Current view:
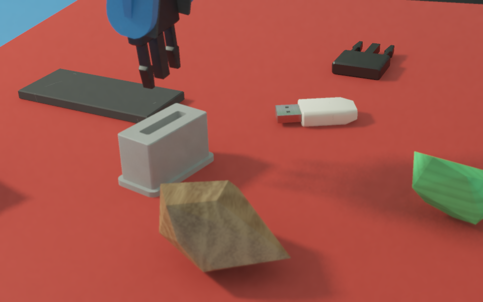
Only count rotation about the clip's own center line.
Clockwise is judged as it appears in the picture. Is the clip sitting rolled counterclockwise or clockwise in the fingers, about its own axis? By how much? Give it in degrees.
Clockwise, 10°
